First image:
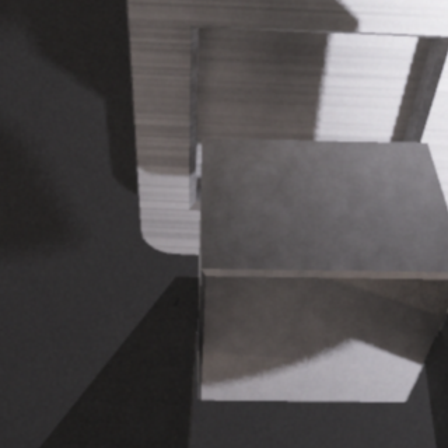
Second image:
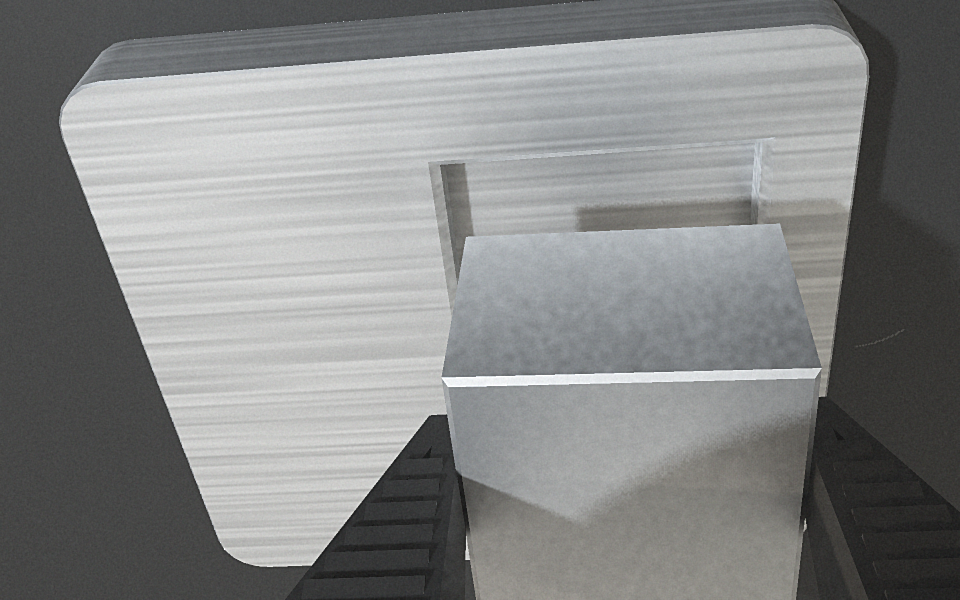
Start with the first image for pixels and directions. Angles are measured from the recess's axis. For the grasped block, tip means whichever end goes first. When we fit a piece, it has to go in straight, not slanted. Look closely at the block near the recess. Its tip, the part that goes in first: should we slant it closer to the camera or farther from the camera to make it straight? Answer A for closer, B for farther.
B
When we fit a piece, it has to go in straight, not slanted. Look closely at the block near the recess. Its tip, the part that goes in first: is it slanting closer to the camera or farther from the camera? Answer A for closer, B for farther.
A
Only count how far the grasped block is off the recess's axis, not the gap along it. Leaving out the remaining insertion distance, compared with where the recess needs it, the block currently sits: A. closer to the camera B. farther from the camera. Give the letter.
B
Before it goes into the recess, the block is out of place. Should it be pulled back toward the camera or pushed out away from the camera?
Pulled back
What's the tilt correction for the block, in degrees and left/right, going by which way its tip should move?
2° right
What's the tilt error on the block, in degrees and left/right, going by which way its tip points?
2° left
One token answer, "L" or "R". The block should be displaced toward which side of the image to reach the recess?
R
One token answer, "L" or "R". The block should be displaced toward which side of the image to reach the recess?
R
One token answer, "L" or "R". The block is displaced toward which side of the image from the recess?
L
